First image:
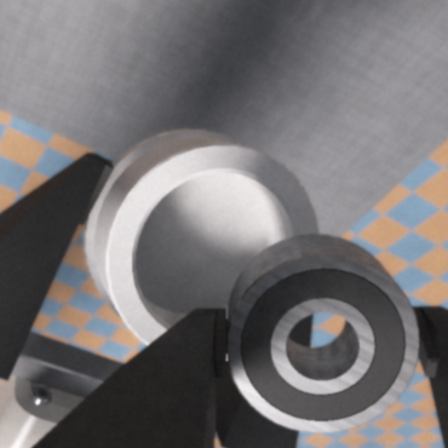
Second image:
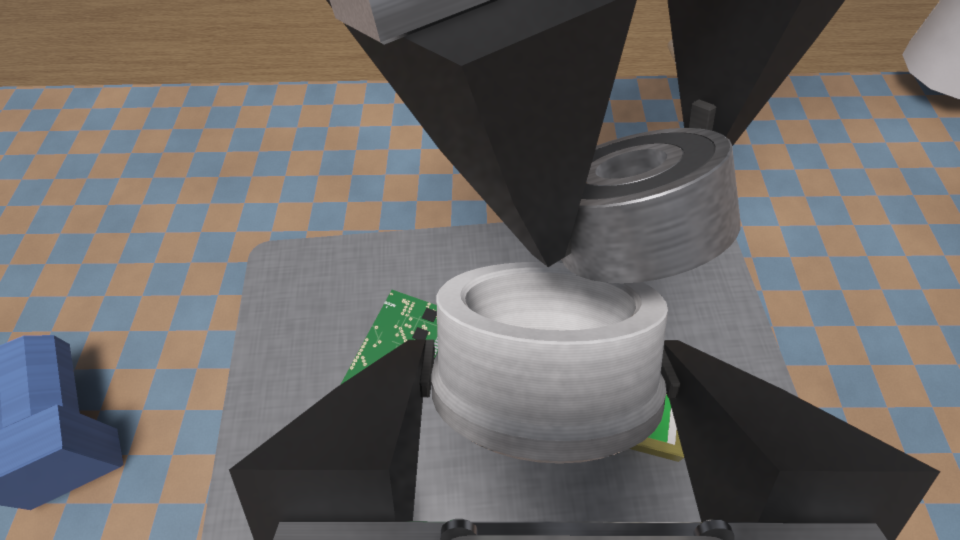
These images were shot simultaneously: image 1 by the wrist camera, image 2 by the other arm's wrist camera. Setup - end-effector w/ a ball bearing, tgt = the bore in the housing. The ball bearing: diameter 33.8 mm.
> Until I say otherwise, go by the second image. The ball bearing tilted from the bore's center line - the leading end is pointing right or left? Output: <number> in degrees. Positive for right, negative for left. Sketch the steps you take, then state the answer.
Leading end at (645, 234)
10 mm back along its center line: (635, 188)
If it were straight, that would be at (650, 183)
The difference has a component of 14.9 px left
At about 5.51 px/mm, that's 14.9 / 5.51 = 2.7 mm
Its rear end leans asin(2.7 / 10) = 16° that way, so its leading end points right
Answer: 16
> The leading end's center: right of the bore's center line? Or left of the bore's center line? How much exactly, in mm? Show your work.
Leading end at (645, 234), bore at (549, 293)
Gap along the axis ≈ 13.1 mm
Pushed straight in, it lands at (638, 297)
Its miss has a component of 89.7 px right
Scale that way ≈ 4.99 px/mm
Offset = 89.7 / 4.99 = 18.0 mm
Answer: 18.0 mm right
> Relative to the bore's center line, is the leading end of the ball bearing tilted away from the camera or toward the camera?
away
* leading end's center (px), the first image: (312, 317)
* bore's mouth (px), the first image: (219, 257)
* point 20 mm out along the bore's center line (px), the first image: (257, 285)
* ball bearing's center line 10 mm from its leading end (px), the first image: (319, 336)
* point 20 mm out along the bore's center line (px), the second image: (553, 197)
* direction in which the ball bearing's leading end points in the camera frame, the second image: [0.31, 0.84, 0.44]
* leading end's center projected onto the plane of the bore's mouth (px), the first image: (284, 297)
